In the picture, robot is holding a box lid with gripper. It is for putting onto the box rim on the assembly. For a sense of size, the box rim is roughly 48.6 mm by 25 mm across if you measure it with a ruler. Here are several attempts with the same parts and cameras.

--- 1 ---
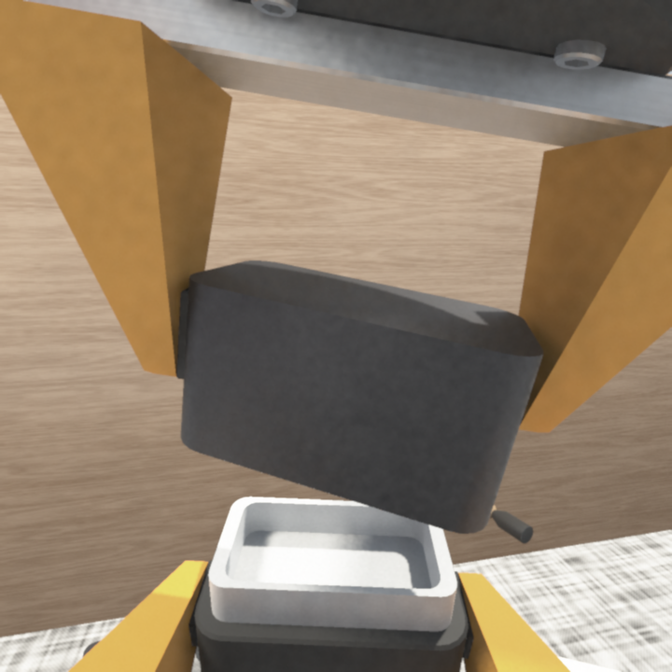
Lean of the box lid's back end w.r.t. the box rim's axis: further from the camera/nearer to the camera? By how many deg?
further, 2°

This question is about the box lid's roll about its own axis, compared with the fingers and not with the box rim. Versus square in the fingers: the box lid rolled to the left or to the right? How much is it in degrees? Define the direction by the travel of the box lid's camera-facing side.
left, 14°

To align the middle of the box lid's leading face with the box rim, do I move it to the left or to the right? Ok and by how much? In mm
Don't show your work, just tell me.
0 mm

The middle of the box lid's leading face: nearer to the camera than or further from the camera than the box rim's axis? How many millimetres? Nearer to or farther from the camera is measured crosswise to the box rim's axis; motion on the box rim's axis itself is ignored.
nearer, 4 mm

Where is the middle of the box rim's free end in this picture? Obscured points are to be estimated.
[333, 540]

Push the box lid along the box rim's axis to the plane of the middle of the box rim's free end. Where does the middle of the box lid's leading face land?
[335, 555]

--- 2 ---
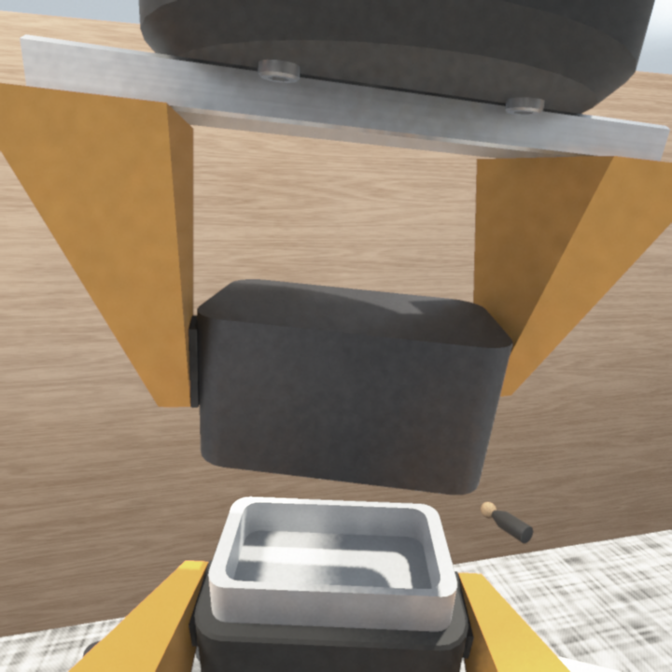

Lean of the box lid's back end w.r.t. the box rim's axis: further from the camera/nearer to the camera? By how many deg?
0°

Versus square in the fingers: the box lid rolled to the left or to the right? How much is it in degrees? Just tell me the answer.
left, 17°

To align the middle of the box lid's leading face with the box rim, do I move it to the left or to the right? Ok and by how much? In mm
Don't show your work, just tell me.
left, 1 mm

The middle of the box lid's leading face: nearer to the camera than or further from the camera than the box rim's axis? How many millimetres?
further, 5 mm

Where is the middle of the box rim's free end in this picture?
[333, 540]

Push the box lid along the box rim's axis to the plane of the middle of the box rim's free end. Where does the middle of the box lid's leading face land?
[338, 522]

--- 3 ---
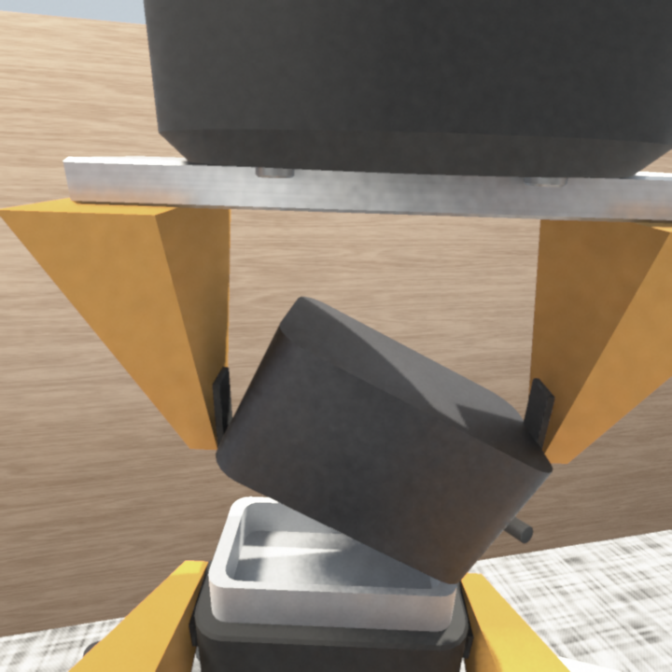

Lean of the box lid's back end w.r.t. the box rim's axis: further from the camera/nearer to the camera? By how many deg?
0°

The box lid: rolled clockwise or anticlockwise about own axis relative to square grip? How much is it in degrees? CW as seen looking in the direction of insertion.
clockwise, 4°

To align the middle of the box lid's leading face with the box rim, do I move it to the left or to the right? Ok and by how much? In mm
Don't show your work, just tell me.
left, 2 mm

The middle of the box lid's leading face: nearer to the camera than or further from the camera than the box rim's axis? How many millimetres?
further, 2 mm

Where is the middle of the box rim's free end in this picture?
[333, 540]

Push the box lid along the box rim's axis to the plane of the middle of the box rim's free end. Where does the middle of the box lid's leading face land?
[342, 532]
